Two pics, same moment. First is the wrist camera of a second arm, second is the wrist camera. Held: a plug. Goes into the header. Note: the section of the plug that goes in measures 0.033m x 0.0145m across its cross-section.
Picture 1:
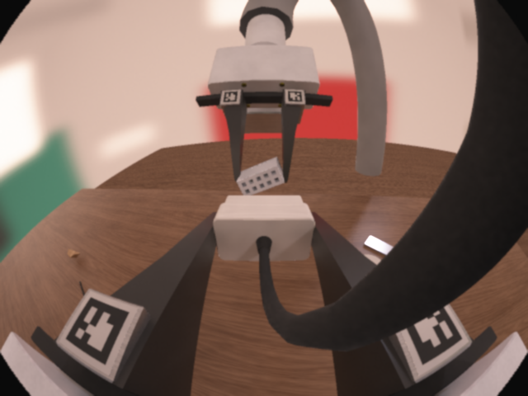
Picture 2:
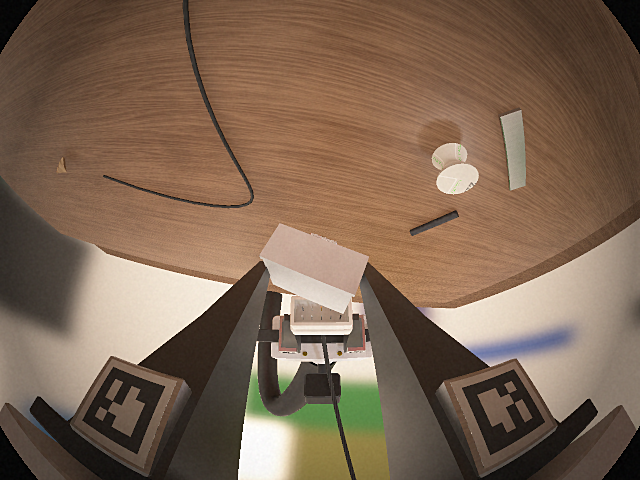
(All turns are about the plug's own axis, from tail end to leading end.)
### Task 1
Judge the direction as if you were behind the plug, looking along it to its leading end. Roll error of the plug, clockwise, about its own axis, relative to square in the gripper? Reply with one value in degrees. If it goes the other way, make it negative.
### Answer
+23.4

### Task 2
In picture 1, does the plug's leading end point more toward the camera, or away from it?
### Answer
Toward

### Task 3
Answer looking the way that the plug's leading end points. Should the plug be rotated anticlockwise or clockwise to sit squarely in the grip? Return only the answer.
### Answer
Anticlockwise

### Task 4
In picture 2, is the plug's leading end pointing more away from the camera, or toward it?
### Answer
Away
